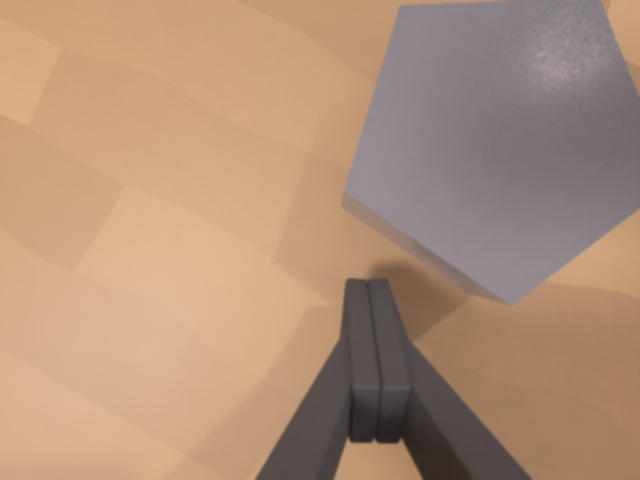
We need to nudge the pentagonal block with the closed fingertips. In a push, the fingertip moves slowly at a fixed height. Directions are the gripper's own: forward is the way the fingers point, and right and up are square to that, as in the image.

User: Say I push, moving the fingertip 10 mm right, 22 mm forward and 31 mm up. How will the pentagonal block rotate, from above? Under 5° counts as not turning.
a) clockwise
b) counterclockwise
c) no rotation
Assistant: a

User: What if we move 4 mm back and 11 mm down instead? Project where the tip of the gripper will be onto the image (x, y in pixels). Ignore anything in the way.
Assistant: (363, 344)

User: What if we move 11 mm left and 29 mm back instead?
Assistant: (326, 398)
